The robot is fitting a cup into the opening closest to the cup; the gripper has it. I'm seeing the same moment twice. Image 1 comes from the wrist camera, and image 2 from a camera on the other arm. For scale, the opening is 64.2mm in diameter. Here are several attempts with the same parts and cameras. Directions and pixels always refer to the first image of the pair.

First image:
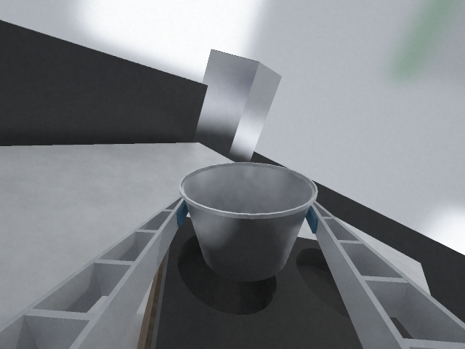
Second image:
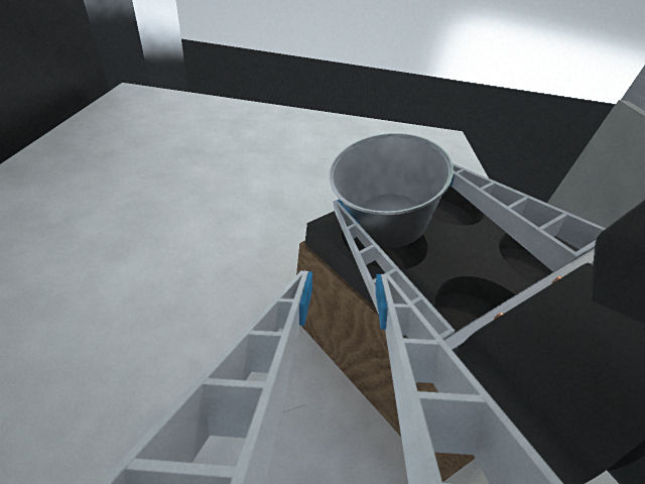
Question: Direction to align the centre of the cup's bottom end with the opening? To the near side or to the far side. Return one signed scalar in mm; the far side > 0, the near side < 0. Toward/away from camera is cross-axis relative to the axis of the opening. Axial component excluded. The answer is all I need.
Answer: -9.2
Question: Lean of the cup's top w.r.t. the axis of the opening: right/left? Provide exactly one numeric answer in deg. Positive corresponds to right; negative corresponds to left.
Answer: -17
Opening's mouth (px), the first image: (228, 265)
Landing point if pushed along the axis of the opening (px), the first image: (239, 260)
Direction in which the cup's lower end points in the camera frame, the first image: [-0.01, 0.94, 0.34]

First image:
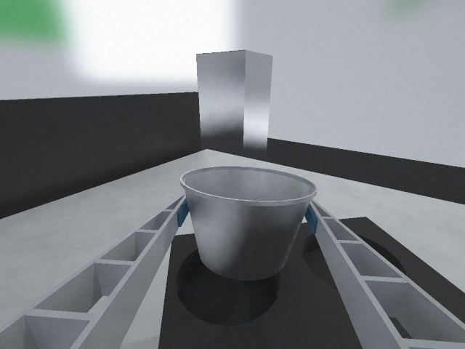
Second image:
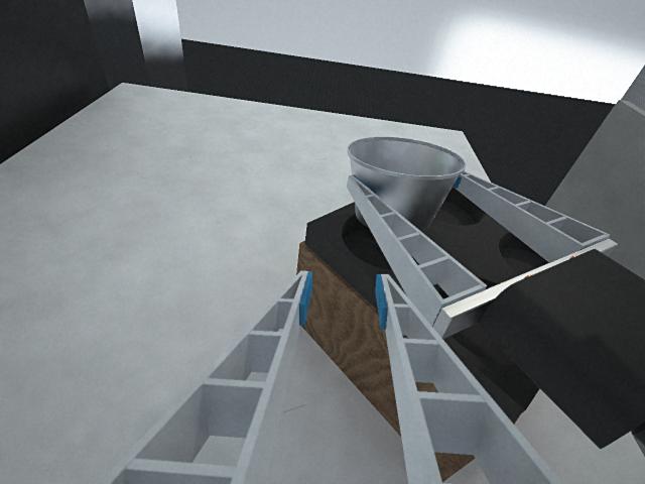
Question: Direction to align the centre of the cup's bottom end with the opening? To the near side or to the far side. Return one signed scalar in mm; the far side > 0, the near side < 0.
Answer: -6.7
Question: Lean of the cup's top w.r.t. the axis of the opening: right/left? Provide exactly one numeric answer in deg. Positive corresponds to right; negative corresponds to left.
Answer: 3
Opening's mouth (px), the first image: (228, 274)
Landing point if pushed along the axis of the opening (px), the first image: (241, 266)
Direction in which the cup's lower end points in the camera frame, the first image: [-0.06, 0.97, 0.22]
